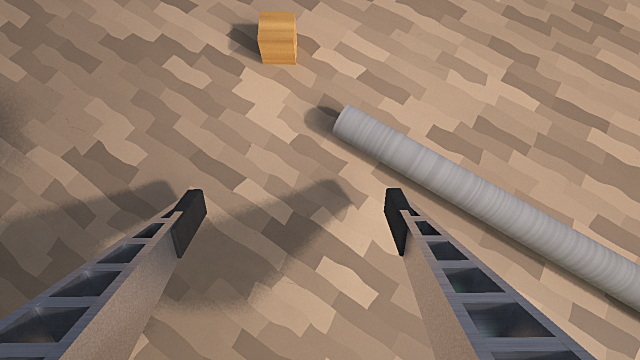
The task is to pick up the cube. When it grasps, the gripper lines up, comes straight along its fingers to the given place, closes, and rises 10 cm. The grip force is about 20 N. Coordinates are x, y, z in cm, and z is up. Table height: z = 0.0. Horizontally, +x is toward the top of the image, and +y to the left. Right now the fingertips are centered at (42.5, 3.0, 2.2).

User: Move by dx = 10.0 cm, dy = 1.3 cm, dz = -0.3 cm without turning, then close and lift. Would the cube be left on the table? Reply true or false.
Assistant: false
